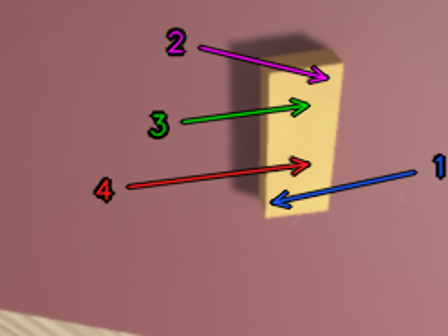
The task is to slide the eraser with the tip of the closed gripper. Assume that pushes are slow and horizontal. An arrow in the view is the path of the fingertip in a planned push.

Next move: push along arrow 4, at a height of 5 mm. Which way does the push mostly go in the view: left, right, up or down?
right

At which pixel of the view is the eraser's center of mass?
[296, 138]

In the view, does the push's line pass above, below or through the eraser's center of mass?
Below it

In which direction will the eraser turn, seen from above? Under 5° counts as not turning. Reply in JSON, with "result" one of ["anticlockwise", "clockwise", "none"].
{"result": "anticlockwise"}
